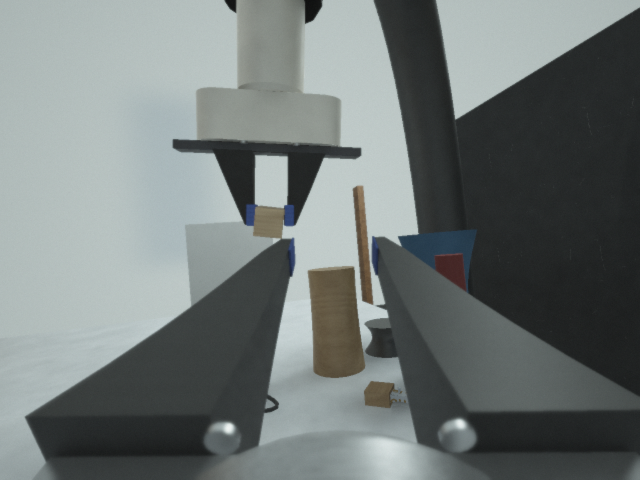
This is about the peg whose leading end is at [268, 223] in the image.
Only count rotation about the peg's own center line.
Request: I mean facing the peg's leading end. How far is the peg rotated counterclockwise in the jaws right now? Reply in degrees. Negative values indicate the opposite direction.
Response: -5
